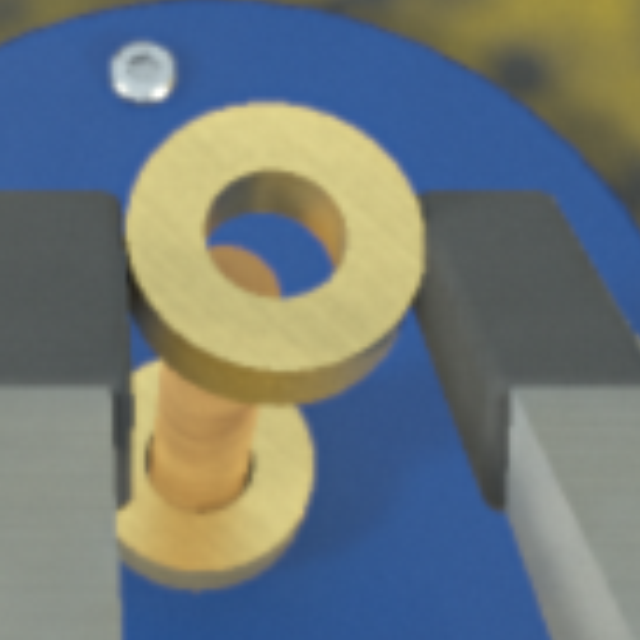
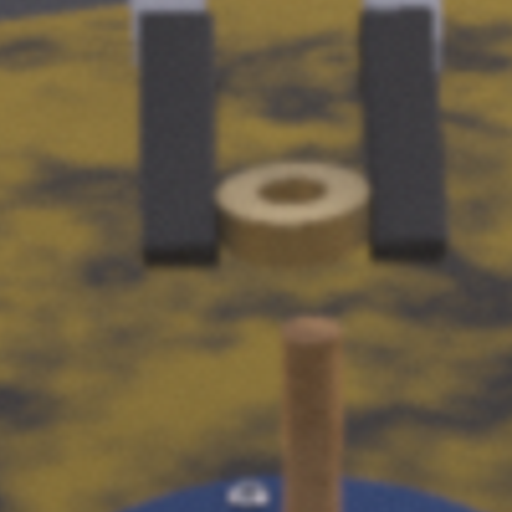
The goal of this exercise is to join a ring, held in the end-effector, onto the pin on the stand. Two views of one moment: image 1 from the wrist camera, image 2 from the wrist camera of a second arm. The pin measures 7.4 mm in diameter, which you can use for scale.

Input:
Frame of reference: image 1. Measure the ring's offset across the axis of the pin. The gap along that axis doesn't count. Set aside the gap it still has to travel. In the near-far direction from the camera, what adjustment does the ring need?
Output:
Move it farther from the camera.

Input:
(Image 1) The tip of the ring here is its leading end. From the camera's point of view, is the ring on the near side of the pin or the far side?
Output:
The near side.

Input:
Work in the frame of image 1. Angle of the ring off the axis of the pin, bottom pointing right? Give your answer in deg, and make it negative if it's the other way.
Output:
-2

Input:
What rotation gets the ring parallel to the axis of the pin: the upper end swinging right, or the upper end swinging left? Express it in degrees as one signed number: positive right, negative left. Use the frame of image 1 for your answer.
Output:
-2

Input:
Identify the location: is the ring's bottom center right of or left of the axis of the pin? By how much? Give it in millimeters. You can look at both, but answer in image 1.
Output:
2.3 mm right

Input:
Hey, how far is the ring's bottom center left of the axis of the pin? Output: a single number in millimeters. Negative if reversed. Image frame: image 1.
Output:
-2.3

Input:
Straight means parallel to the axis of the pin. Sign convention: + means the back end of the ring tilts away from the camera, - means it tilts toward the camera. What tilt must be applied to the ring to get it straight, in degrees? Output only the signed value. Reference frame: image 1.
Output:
-4

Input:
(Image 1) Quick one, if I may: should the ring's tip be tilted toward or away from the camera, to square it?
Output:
Away
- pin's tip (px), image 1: (224, 298)
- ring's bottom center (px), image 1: (265, 275)
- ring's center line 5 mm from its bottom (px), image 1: (274, 238)
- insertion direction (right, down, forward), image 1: [0.00, 0.45, 0.89]
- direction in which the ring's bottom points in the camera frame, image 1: [-0.04, 0.50, 0.86]
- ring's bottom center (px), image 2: (295, 237)
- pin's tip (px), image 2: (312, 330)
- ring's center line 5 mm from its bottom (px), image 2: (293, 197)
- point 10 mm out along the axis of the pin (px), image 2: (311, 251)
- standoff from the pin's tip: 10.7 mm
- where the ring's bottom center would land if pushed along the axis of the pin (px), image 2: (295, 320)
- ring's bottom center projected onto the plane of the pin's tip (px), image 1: (253, 337)
